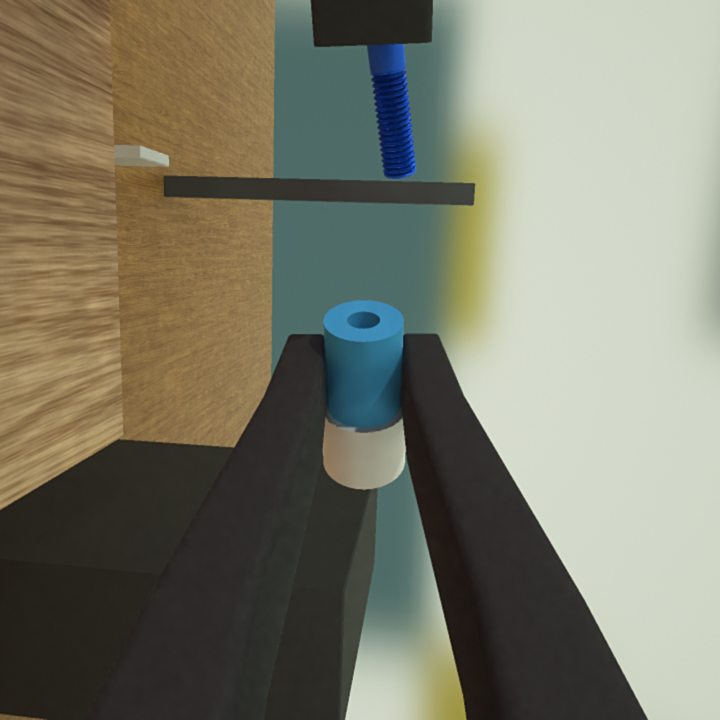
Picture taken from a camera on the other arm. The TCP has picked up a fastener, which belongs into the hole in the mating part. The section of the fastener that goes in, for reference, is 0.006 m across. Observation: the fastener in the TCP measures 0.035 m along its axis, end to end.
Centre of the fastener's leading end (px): [399, 173]
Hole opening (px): [363, 319]
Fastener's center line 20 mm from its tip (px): [385, 50]
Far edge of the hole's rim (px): [364, 311]
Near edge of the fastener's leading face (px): [400, 178]
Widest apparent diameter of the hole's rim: 33 px
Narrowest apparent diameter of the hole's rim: 17 px
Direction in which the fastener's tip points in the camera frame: [0.15, 0.80, 0.58]
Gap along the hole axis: 28.8 mm
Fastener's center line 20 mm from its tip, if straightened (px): [403, 48]
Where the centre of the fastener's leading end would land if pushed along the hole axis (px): [395, 313]
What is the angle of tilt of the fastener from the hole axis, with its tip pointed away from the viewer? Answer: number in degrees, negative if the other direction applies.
2
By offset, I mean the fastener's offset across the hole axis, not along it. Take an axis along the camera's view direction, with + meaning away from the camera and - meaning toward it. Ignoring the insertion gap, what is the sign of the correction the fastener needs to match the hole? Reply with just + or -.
-
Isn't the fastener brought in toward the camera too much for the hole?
No
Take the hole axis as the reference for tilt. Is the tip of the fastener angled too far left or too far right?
Too far right
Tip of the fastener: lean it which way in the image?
Left
